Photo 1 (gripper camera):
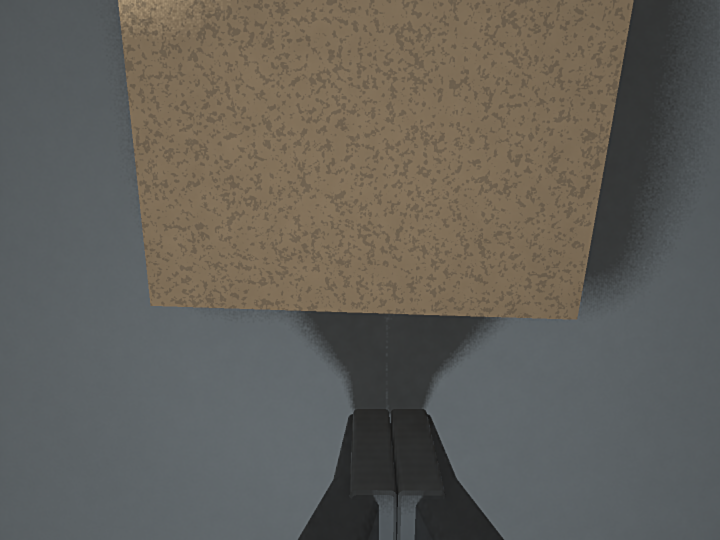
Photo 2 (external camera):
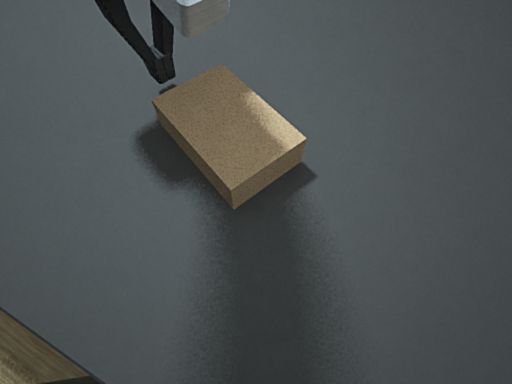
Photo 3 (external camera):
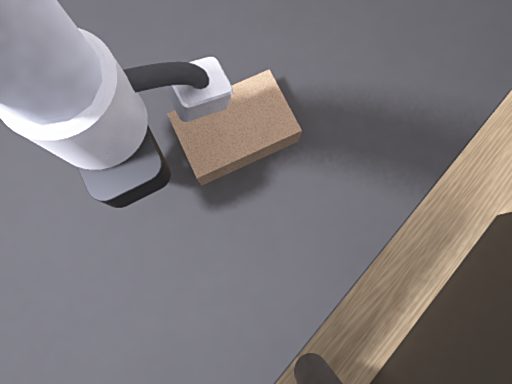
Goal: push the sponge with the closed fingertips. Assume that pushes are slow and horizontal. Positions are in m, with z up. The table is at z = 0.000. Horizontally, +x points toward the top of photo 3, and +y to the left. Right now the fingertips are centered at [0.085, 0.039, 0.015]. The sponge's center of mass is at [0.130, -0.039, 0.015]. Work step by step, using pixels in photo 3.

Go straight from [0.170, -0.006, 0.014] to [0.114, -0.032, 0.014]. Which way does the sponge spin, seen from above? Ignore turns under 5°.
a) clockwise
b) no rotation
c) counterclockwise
Center of mass: [235, 128]
Path: [201, 90] to [227, 143]
Looking along the push, its line passes 0.013 m right of the center of mass.
Pushing on the right turns it counterclockwise.
Answer: c
